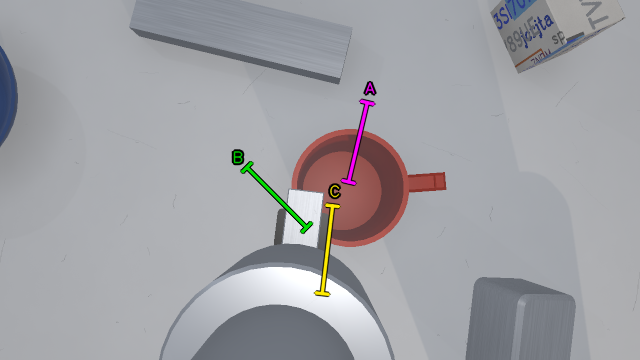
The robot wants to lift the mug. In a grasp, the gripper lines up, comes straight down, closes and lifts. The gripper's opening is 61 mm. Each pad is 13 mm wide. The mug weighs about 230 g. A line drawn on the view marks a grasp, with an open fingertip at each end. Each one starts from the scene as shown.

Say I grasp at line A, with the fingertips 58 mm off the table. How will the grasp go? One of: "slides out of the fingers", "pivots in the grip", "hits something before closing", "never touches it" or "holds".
holds

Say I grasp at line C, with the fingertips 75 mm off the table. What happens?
It's held firmly, and lifts cleanly.
